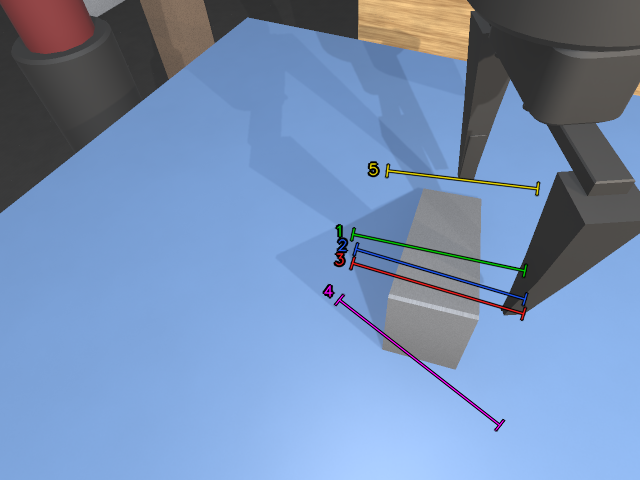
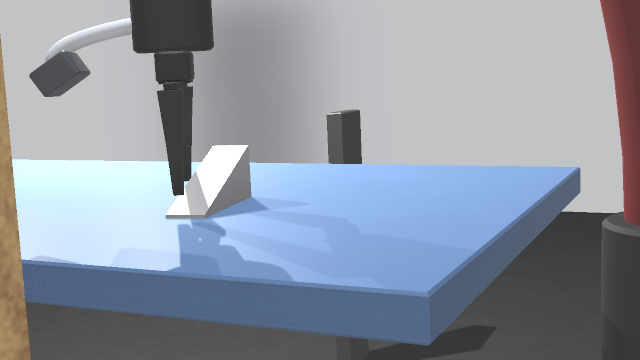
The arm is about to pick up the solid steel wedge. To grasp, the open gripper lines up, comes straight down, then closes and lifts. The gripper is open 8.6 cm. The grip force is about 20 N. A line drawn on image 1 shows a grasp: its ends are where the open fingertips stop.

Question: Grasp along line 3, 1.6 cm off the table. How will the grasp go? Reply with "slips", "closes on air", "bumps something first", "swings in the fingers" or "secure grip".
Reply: secure grip
